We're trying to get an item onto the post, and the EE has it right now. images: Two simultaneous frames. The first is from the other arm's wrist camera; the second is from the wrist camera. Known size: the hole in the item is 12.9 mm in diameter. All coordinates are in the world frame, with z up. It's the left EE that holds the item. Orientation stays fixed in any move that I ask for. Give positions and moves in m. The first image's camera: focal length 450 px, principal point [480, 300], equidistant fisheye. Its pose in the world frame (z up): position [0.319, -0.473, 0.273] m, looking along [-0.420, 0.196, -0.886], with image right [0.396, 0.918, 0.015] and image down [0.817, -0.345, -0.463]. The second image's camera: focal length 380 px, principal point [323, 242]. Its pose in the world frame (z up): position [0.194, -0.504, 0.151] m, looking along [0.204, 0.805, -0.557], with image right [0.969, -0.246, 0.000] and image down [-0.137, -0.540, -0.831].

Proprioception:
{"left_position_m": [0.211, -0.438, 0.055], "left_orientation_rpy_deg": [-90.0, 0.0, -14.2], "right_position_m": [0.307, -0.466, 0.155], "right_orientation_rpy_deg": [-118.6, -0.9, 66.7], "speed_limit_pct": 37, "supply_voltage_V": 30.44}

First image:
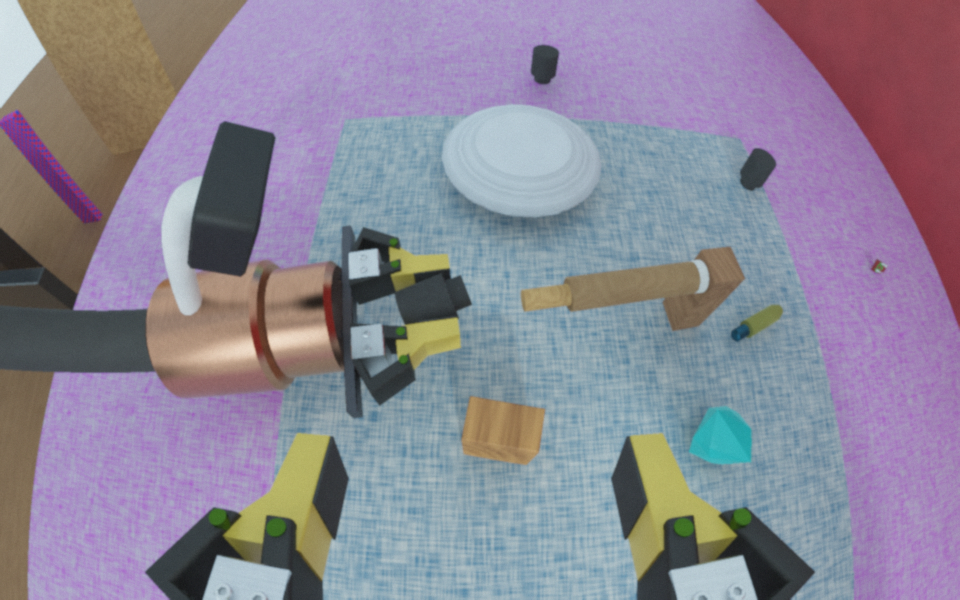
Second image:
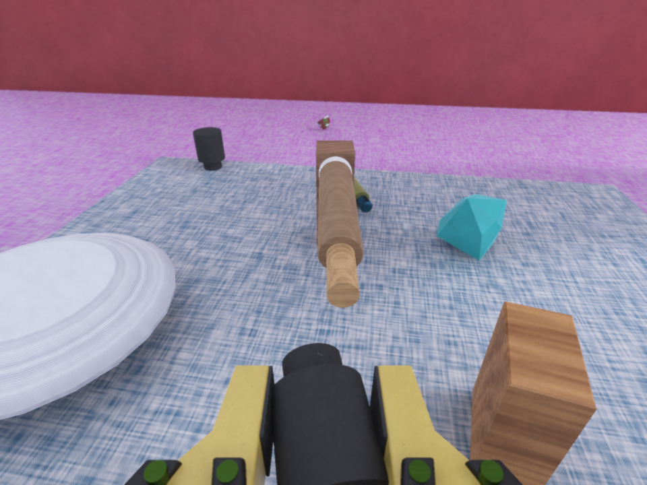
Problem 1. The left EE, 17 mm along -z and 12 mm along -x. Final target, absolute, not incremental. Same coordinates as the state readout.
[0.199, -0.438, 0.038]
